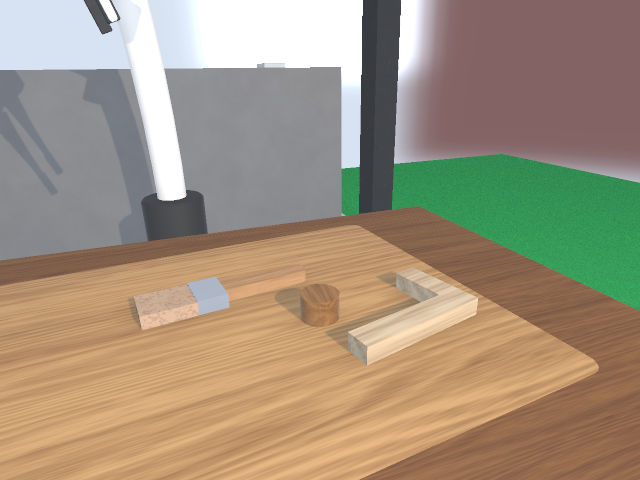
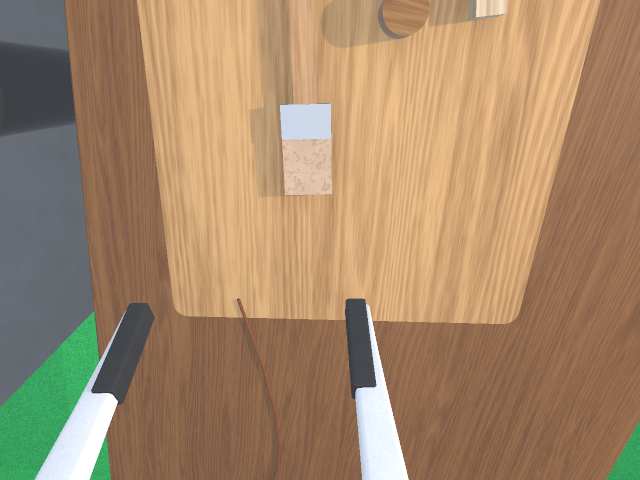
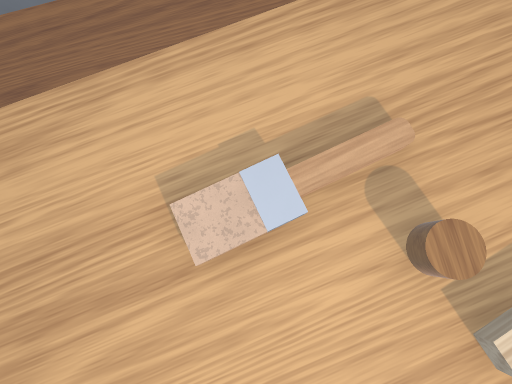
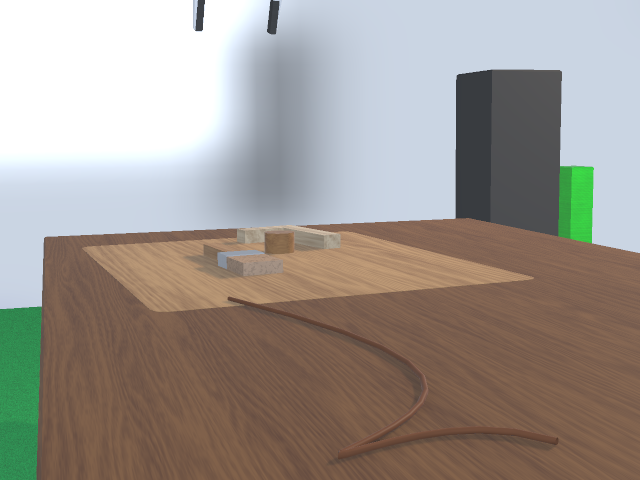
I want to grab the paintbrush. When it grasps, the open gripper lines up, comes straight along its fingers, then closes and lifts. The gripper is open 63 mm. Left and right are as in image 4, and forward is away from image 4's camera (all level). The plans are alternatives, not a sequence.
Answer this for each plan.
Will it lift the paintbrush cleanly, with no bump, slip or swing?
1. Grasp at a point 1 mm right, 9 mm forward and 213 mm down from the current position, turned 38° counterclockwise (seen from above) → No.
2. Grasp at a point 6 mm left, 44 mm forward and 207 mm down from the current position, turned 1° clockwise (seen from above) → Yes.
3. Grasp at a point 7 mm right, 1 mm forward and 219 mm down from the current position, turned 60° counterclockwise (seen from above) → No.
